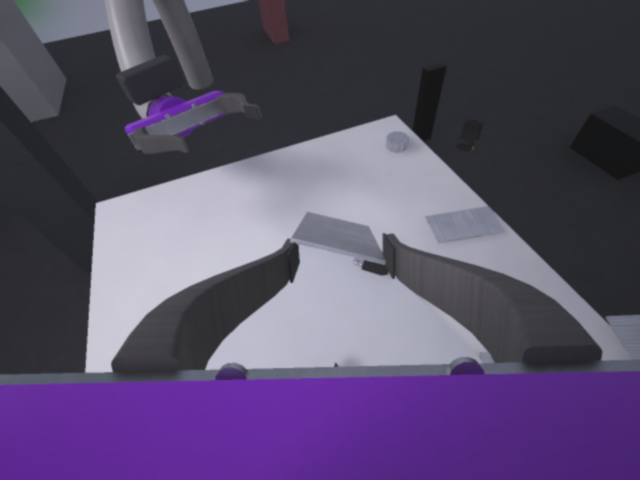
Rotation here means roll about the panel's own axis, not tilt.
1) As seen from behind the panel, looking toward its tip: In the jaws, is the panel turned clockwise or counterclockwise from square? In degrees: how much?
clockwise, 16 degrees

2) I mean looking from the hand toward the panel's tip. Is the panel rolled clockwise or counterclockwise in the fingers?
clockwise
